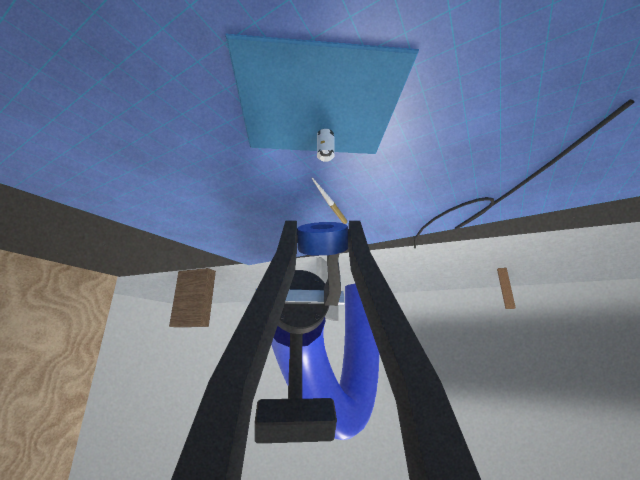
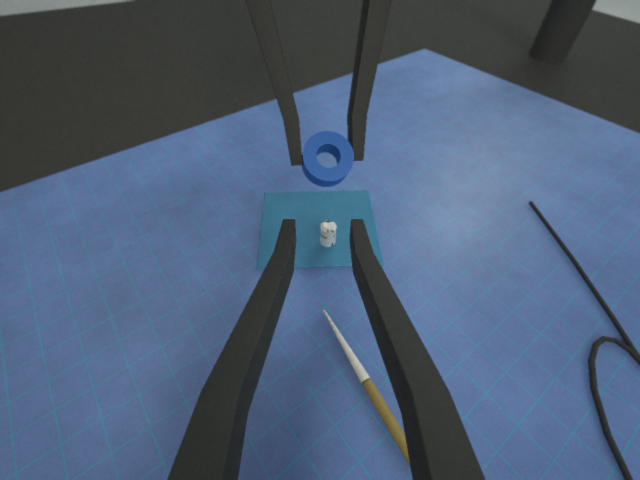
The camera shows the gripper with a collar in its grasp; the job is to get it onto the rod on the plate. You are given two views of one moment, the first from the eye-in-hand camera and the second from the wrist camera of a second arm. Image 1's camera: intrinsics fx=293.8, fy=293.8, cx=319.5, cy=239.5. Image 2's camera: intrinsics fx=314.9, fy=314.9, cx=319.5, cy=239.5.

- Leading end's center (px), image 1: (322, 226)
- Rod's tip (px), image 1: (325, 158)
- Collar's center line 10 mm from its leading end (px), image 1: (323, 245)
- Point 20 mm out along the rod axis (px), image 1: (325, 188)
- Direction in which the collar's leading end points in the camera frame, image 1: [-0.05, -0.97, -0.24]
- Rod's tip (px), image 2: (328, 224)
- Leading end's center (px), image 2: (325, 163)
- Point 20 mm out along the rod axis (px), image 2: (329, 201)
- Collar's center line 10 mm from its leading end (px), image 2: (328, 156)
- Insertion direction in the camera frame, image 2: [0.00, 0.64, 0.77]
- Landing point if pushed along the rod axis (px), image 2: (324, 220)
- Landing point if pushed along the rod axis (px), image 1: (322, 154)

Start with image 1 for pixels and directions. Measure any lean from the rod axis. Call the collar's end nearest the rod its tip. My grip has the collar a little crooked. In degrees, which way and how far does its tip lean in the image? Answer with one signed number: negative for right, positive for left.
2°

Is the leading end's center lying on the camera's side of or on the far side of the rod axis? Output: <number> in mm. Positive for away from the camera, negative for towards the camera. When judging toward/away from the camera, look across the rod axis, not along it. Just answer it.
-4

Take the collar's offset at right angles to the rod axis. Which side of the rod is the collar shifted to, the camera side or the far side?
The camera side, 4 mm.

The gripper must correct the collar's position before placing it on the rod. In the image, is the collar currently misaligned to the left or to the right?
To the left

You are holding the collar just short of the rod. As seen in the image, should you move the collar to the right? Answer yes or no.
Yes

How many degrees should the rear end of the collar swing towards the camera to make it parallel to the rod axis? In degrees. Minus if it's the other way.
34

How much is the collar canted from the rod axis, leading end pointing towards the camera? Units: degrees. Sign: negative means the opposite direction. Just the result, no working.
34

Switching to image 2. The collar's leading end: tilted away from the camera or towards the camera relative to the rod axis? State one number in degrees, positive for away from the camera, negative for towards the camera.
34

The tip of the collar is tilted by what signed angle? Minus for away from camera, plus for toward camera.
-34°
